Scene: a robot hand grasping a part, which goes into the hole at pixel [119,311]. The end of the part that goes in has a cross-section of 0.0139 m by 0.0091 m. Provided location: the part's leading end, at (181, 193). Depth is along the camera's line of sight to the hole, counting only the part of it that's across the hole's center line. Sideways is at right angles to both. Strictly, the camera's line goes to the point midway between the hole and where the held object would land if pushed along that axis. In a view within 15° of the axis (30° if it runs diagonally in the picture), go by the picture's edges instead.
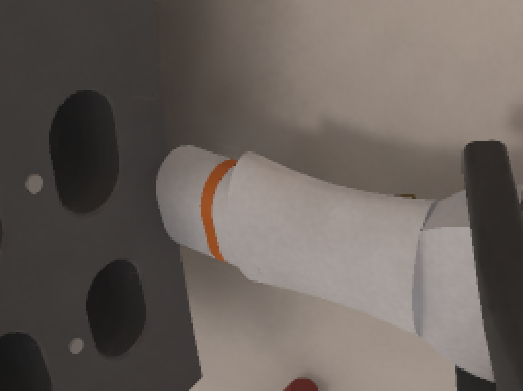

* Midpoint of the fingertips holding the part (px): (476, 249)
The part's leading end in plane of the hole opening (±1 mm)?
Yes
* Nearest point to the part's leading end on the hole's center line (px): (120, 311)
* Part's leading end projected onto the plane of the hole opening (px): (180, 193)
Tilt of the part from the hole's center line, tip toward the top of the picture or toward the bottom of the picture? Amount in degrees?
0°
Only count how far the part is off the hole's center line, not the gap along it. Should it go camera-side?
Yes.
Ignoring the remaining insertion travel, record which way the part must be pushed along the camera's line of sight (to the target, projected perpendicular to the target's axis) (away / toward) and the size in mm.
Toward, 2 mm
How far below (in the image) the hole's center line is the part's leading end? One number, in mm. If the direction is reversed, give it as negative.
-17
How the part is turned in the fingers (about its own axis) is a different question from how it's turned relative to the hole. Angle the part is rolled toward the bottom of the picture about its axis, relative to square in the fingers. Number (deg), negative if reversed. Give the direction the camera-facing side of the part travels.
1
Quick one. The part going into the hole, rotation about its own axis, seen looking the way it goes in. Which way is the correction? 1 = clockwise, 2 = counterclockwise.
1
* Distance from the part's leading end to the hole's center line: 17 mm
